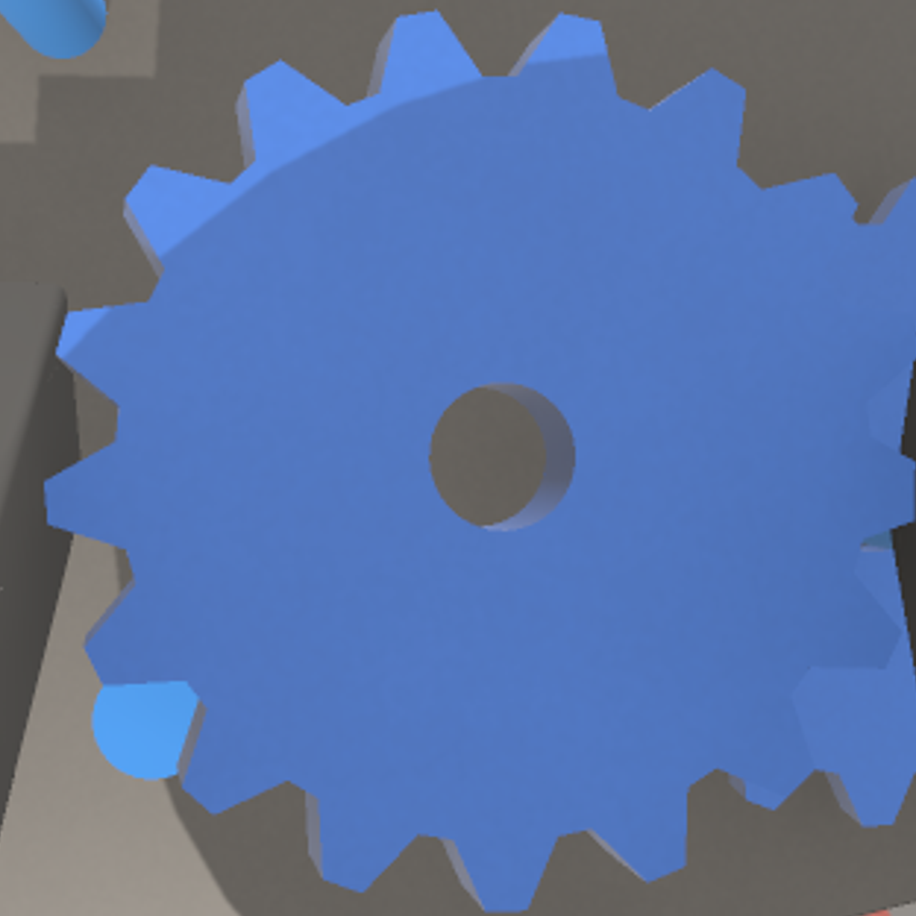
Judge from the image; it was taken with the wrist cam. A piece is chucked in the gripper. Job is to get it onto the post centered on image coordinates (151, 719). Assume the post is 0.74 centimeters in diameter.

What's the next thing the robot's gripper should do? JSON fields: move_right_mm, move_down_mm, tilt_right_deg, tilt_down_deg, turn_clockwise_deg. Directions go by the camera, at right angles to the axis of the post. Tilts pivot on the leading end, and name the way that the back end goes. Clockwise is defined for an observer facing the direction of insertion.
{"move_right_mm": -20.2, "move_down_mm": 16.4, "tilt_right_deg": -7, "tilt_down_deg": 0, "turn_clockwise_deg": 0}
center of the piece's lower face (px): (477, 456)
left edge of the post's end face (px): (92, 720)
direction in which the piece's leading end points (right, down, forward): [-0.16, 0.04, 0.99]
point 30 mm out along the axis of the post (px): (90, 784)
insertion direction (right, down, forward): [-0.04, 0.04, 1.00]
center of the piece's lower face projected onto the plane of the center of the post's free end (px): (475, 456)
